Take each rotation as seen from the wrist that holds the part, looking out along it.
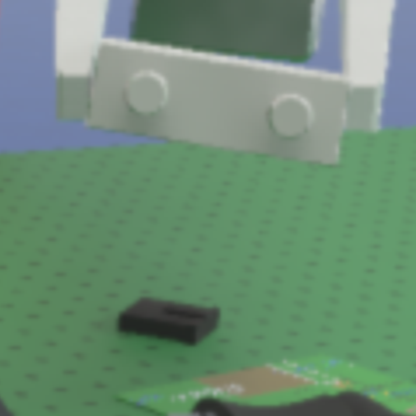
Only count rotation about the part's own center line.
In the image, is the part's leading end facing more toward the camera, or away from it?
Toward
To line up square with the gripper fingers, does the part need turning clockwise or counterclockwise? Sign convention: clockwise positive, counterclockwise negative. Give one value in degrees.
7
